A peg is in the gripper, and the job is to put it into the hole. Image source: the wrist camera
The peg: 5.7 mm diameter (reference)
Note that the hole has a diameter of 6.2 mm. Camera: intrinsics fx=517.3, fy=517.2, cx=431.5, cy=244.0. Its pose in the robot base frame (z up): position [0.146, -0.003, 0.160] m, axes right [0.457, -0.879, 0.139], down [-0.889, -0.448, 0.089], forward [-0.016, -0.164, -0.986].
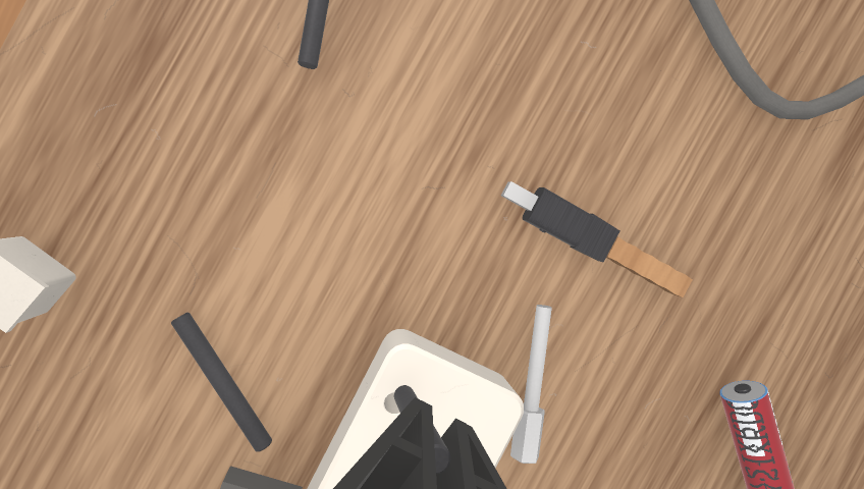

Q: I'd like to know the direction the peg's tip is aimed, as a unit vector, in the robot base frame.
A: [-0.12, -0.01, -0.99]
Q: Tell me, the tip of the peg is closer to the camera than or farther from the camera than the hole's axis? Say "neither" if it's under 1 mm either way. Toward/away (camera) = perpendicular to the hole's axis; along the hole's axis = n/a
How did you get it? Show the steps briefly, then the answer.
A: Tip at [403, 395], hole at [395, 403]
Gap along the axis ≈ 2.9 mm
Pushed straight in, it lands at [403, 391]
Its miss has a component of 10.4 px closer to the camera
Scale that way ≈ 3.39 px/mm
Offset = 10.4 / 3.39 = 3.1 mm
Final answer: closer
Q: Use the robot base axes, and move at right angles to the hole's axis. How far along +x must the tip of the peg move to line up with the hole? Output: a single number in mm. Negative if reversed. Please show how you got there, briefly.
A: Move right ≈ -2.9 mm, along [0.62, -0.79, 0.00]
Move farther from the camera ≈ 3.1 mm, along [-0.79, -0.62, 0.00]
x: -2.9 × 0.62 + 3.1 × -0.79 = -4.2 mm
Final answer: -4.2
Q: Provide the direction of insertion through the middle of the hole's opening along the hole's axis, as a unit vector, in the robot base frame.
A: [0.00, 0.00, -1.00]
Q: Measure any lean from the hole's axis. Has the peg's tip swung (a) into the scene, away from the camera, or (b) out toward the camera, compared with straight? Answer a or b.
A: a
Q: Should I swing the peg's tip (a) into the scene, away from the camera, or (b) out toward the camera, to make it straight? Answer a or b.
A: b
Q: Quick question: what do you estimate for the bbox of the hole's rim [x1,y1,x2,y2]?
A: [384, 393, 406, 414]
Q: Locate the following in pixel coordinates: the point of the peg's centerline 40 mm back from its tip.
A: [429, 446]
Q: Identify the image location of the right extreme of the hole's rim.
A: [405, 401]
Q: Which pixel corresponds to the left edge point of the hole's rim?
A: [384, 406]
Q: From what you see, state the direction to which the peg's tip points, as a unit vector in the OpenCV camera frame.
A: [-0.18, 0.02, 0.98]
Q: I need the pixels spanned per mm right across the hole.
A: 3.6
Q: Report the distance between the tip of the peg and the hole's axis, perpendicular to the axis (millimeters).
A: 4.2 mm
